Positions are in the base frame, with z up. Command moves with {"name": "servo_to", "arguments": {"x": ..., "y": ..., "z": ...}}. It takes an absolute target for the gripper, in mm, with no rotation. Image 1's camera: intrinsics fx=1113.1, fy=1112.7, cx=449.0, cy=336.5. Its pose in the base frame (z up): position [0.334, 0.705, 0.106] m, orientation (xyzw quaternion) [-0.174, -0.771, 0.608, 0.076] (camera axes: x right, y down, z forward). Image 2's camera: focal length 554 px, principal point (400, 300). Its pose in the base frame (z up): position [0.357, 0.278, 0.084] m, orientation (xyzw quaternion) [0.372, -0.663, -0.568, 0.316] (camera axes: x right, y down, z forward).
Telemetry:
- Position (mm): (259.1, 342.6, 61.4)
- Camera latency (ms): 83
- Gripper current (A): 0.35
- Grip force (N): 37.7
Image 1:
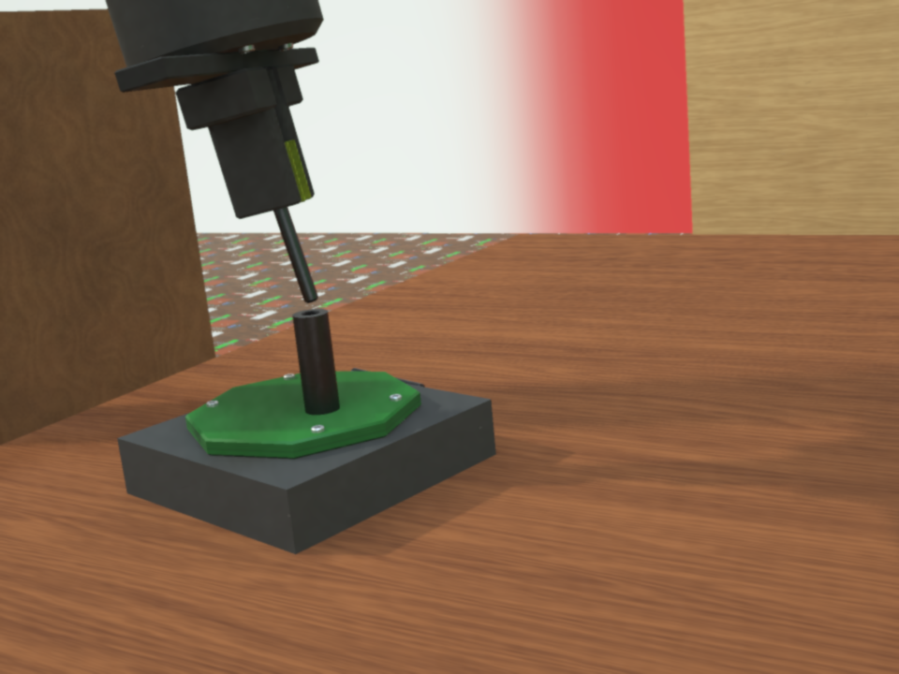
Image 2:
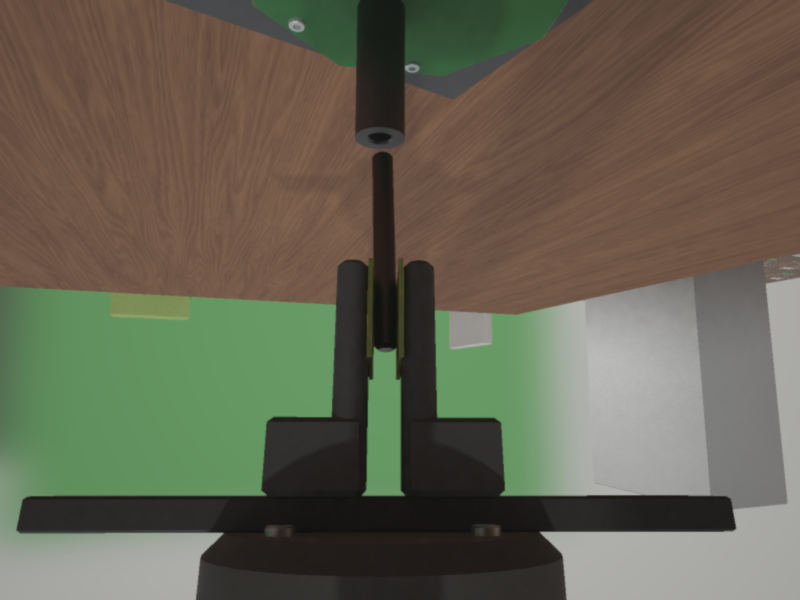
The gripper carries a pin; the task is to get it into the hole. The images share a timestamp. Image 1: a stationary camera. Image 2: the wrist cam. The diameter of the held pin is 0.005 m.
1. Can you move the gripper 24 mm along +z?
{"name": "servo_to", "arguments": {"x": 259.1, "y": 342.6, "z": 85.4}}
